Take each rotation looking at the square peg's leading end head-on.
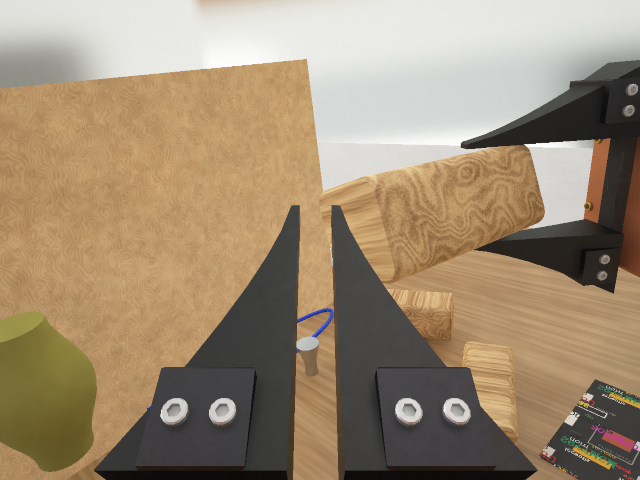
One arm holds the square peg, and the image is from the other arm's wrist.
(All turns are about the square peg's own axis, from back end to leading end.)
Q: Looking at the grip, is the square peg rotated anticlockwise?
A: Yes
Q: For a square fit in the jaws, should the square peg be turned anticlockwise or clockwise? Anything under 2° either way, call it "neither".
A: Clockwise
